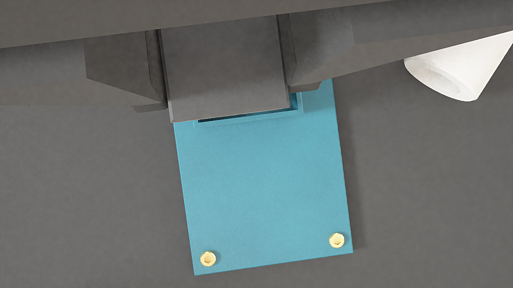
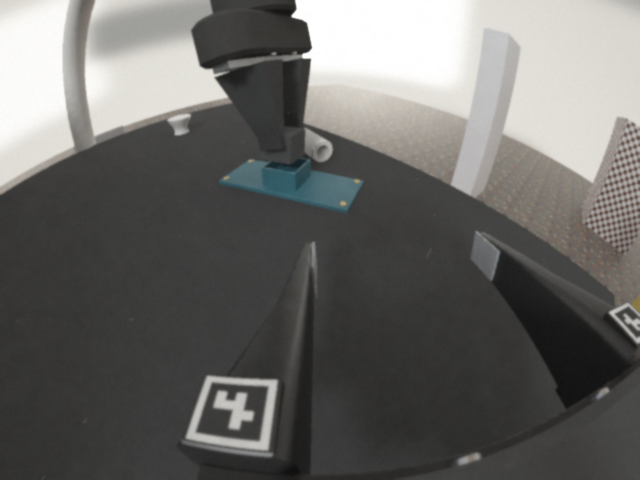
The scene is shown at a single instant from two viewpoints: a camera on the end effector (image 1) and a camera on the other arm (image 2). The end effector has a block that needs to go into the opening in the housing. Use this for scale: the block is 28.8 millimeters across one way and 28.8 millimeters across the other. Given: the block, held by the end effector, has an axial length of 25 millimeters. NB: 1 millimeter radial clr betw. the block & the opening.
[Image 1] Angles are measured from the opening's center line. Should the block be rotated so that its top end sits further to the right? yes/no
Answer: no

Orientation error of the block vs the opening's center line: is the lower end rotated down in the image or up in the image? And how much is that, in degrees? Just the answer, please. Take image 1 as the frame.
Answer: 0.0 degrees

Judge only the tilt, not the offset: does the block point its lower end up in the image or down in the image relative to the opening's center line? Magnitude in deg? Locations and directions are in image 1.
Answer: 0.0 degrees

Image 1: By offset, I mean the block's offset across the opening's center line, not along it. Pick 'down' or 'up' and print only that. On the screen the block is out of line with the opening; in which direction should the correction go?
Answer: up

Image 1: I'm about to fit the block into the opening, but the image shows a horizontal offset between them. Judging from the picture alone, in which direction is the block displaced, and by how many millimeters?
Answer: Left, 6.9 mm.

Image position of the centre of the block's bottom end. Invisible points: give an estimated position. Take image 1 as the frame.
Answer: (218, 66)

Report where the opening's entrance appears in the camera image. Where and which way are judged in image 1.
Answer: (241, 65)

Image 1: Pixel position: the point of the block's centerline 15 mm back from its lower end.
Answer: (221, 59)

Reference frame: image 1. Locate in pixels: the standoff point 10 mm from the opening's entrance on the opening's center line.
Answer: (242, 61)

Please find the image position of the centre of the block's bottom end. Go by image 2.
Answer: (282, 157)

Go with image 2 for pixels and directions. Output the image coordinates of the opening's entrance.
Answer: (286, 163)

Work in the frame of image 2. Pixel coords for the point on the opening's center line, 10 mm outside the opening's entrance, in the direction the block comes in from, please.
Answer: (286, 153)

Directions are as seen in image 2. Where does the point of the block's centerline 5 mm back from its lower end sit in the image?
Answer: (282, 152)

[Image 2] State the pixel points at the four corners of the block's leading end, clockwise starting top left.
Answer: (261, 159), (277, 151), (303, 155), (289, 164)

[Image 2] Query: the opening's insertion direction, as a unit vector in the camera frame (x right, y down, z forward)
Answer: [-0.02, 0.76, 0.64]

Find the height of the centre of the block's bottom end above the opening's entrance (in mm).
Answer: 8.6

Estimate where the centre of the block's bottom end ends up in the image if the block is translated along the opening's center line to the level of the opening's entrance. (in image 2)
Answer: (283, 166)

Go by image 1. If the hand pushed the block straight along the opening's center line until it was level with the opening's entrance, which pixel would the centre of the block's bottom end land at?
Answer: (218, 69)
